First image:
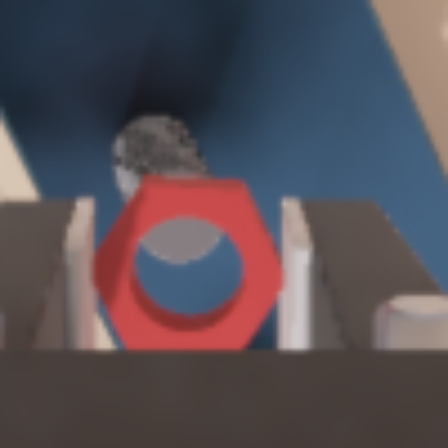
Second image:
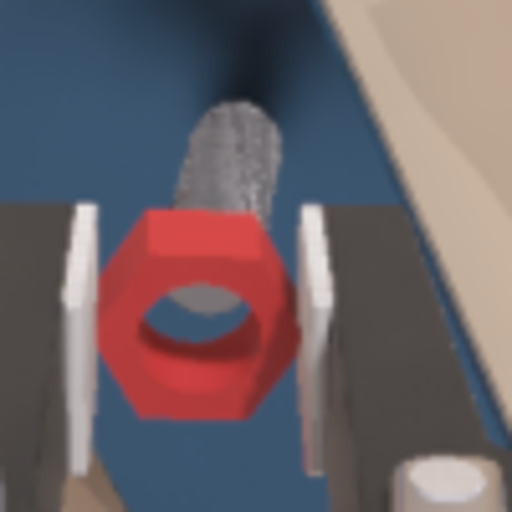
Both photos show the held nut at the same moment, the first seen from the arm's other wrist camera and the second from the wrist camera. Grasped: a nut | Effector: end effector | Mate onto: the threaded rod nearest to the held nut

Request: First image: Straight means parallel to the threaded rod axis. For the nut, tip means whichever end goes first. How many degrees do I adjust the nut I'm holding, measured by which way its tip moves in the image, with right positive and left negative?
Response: -8°

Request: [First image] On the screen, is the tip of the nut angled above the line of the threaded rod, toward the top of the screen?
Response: No

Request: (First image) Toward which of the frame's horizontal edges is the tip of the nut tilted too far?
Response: Toward the bottom edge

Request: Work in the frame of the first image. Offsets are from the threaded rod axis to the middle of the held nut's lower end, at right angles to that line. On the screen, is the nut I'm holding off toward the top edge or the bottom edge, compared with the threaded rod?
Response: bottom
